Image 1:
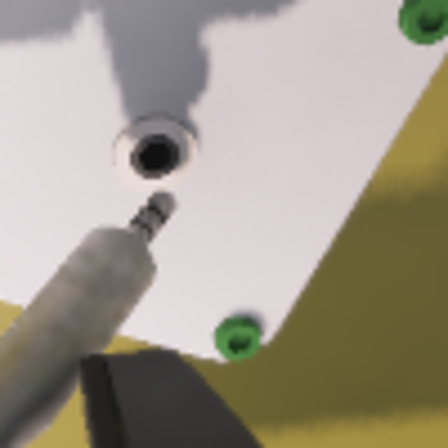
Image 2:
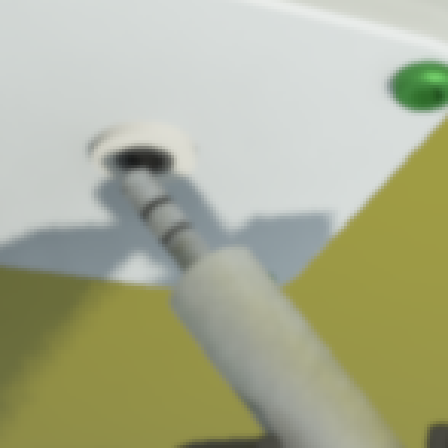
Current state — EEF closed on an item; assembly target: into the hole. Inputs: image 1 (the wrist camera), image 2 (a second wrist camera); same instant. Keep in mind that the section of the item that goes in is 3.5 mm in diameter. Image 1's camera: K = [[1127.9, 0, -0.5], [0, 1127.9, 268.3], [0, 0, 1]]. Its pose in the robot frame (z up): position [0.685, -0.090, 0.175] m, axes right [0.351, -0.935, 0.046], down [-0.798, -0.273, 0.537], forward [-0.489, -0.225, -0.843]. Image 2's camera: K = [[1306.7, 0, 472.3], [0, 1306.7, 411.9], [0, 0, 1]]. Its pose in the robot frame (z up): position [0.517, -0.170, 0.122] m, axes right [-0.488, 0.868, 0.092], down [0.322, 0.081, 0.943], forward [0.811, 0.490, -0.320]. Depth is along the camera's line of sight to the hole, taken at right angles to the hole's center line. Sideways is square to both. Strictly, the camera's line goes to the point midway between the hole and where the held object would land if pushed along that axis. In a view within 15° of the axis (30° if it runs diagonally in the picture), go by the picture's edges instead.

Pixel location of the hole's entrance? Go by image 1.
(155, 157)
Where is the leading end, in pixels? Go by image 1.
(165, 200)
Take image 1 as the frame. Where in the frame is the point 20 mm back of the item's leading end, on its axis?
(95, 290)
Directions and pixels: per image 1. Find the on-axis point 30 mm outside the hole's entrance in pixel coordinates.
(202, 290)
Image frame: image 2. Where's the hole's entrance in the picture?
(144, 160)
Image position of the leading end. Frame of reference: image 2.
(133, 178)
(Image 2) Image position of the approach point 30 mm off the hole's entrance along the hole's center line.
(148, 435)
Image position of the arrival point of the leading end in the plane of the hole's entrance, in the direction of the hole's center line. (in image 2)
(132, 141)
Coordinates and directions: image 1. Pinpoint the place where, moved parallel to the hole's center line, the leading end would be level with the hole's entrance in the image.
(159, 183)
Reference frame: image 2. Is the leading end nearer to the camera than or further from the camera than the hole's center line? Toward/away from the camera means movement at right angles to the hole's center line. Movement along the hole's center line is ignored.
nearer
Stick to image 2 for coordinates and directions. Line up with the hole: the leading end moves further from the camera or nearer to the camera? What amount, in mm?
3.7 mm further
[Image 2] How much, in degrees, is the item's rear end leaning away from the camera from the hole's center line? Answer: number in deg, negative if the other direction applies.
-9
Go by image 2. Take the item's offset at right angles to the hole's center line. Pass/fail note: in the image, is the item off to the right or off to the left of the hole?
Off to the left
